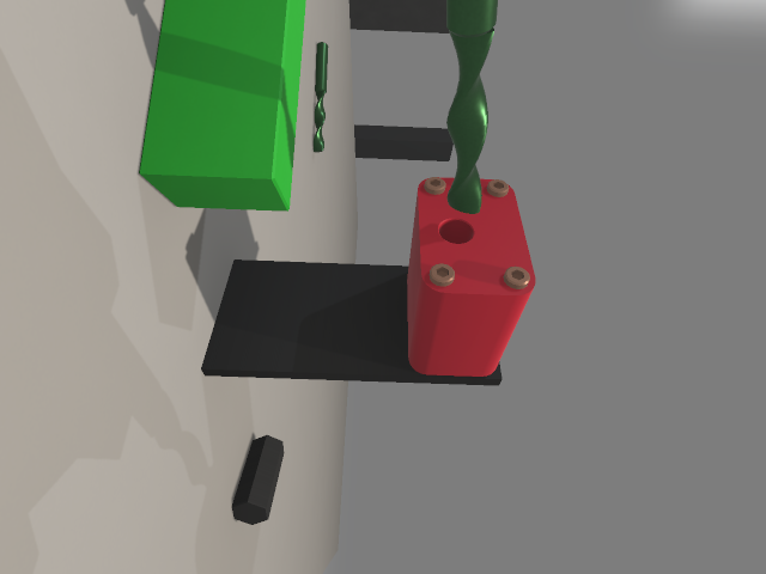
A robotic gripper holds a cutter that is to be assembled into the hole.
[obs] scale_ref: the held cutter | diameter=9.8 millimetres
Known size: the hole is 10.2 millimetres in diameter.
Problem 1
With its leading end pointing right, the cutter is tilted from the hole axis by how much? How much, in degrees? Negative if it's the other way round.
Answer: 7.5
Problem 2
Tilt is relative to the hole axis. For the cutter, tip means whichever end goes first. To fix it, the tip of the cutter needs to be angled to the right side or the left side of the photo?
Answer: It needs to be angled to the left side.
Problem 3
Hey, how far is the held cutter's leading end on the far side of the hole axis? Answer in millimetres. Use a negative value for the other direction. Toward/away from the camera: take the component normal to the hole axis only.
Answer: 3.3
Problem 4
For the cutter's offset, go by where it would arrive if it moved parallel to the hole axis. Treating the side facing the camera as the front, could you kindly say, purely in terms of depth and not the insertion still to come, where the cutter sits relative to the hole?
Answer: Behind it
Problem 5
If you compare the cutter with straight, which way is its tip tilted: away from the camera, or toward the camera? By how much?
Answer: Away from the camera, 4.7 degrees
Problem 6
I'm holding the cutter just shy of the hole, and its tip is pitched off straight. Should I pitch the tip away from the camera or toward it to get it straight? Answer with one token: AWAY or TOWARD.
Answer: TOWARD
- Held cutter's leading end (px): (463, 206)
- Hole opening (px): (456, 230)
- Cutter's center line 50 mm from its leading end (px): (471, 25)
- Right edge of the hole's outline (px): (473, 234)
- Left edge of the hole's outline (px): (439, 227)
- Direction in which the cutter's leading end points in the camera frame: [0.11, 0.58, 0.80]
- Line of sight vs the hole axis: 46.8 deg
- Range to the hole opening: 13.7 cm
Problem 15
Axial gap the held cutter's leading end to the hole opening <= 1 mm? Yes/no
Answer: No
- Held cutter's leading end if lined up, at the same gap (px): (459, 213)
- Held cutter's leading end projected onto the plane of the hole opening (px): (460, 223)
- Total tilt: 8.9 deg
